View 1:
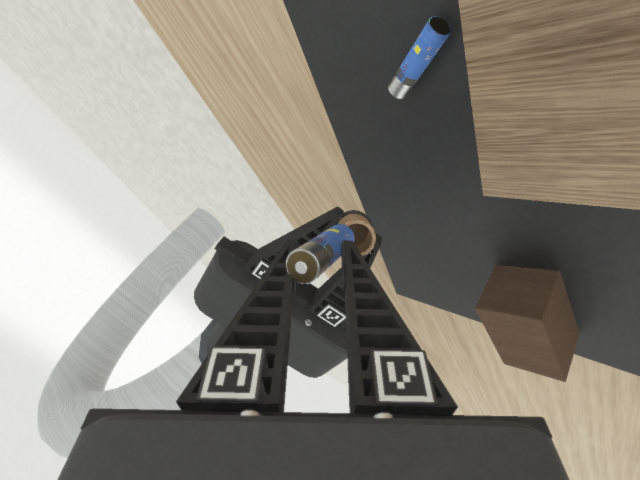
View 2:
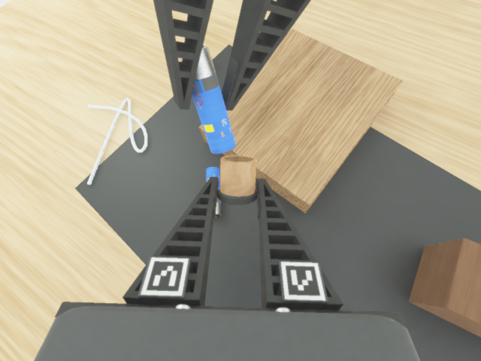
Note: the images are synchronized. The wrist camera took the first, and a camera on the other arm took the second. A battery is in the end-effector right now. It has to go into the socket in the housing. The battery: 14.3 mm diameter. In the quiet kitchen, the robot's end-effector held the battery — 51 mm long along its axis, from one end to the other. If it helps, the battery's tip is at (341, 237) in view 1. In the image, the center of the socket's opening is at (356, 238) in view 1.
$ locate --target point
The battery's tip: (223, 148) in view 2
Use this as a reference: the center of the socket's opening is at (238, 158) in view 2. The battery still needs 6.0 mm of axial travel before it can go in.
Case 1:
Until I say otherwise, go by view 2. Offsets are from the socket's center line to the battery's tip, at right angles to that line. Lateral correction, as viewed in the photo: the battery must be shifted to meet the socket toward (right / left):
Right

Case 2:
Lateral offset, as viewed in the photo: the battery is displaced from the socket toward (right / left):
Left

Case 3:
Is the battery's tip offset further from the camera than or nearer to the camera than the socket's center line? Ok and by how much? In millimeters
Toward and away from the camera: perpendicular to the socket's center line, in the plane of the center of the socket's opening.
Nearer, 2.9 mm

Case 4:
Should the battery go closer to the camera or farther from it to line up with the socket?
Farther

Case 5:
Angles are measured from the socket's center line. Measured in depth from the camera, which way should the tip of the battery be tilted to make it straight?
Toward the camera

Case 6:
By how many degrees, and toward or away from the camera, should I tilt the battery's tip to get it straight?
12.1 degrees, toward the camera.
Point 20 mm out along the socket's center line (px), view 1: (360, 248)
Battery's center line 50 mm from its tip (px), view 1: (302, 267)
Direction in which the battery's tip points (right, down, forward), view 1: [0.36, -0.24, 0.90]
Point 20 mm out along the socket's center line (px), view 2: (239, 122)
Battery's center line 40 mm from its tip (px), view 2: (200, 72)
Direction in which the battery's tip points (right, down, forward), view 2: [0.25, 0.85, 0.46]
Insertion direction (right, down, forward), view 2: [-0.04, 0.96, 0.28]
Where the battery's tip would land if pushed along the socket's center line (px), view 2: (223, 159)
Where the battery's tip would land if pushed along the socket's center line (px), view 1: (340, 234)
